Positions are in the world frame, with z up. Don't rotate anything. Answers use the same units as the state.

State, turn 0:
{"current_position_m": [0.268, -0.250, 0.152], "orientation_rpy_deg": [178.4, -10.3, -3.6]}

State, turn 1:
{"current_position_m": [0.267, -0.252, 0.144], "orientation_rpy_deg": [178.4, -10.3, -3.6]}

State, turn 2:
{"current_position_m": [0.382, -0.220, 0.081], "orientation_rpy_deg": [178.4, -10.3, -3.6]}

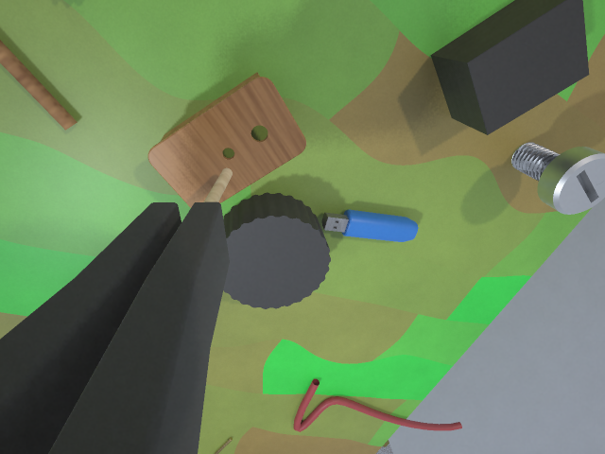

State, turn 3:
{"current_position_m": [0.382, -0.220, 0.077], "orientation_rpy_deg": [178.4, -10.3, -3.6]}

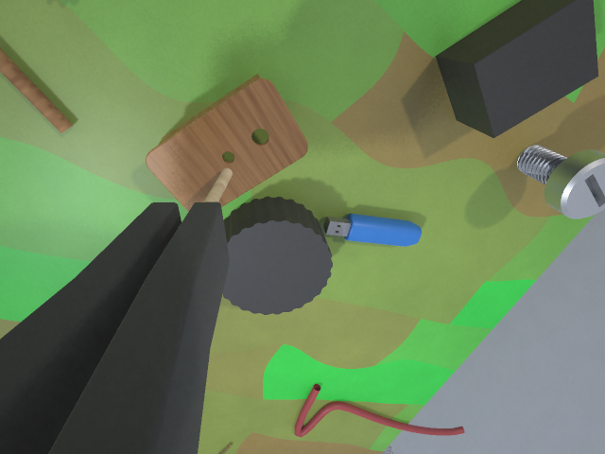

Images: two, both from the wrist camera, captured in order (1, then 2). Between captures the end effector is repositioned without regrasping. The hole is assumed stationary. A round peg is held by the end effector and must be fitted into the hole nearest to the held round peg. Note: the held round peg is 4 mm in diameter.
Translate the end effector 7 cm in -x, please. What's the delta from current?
[-0.070, 0.000, 0.000]
